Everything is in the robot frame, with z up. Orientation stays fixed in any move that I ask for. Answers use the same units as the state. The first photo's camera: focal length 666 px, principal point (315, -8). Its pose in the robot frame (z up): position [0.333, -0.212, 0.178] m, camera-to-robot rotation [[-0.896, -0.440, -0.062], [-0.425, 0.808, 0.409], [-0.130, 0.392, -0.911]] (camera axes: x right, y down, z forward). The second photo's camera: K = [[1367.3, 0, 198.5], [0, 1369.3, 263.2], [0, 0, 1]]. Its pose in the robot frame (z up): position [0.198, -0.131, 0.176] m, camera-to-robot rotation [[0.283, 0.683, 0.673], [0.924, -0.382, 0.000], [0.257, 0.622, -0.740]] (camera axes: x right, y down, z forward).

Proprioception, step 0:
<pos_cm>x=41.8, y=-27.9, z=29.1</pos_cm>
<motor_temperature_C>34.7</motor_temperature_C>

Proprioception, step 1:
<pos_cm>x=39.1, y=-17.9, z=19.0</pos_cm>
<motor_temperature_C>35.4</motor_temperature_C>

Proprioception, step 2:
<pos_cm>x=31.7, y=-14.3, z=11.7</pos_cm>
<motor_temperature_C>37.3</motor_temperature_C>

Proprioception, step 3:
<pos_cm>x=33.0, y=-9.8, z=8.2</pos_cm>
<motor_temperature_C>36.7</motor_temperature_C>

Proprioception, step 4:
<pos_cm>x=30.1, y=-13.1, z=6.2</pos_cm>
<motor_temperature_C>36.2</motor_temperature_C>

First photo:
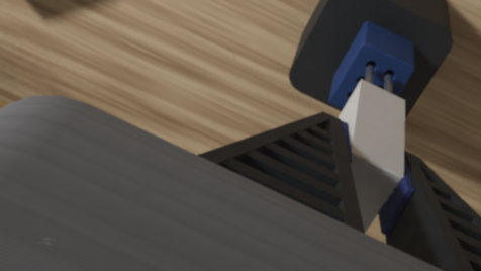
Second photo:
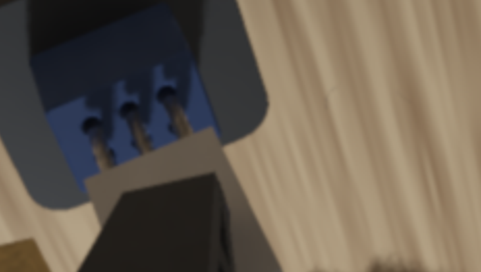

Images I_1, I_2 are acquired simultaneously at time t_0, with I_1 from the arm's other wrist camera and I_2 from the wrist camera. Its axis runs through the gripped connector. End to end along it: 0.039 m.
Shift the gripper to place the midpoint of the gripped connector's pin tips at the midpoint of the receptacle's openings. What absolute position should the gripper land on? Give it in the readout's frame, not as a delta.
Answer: x=30.1, y=-13.1, z=6.0
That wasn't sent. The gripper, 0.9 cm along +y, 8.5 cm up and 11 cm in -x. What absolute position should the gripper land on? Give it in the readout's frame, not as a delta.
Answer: x=19.1, y=-12.2, z=14.7
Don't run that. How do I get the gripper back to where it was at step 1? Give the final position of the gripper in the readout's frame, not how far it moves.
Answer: x=39.1, y=-17.9, z=19.0
